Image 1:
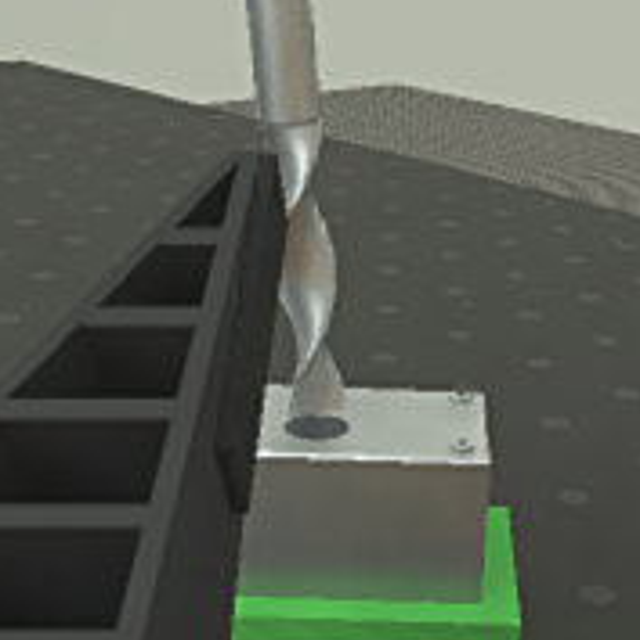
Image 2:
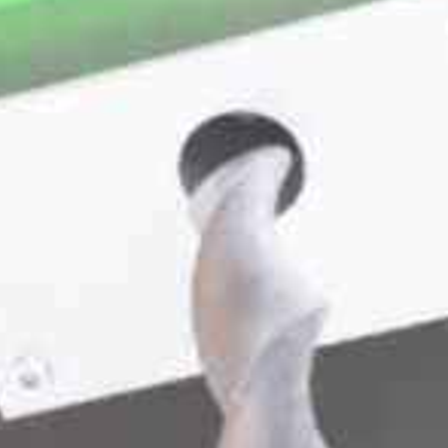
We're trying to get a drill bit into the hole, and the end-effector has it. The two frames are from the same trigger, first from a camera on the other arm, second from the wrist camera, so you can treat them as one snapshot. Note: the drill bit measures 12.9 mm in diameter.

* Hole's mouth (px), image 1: (317, 427)
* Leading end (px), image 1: (318, 409)
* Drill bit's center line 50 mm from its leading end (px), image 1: (295, 173)
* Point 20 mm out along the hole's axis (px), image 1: (320, 335)
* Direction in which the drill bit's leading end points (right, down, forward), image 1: [0.07, 0.99, 0.14]
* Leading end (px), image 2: (238, 185)
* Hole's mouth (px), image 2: (242, 169)
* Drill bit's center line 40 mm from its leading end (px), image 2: (273, 390)
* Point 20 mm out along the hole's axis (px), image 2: (229, 260)
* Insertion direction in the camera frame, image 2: [0.02, -0.42, 0.91]
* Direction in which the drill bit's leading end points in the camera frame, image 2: [-0.11, -0.41, 0.90]
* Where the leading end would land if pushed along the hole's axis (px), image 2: (241, 169)
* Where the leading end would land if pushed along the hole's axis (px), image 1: (317, 427)
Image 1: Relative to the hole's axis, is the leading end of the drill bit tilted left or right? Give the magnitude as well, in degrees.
Right, 8°
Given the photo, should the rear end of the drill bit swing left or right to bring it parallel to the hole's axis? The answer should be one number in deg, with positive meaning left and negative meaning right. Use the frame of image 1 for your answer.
-8
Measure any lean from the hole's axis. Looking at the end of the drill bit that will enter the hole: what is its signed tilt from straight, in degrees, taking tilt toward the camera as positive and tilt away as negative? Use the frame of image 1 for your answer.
2°
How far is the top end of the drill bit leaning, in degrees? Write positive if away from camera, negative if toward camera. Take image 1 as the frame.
+2°
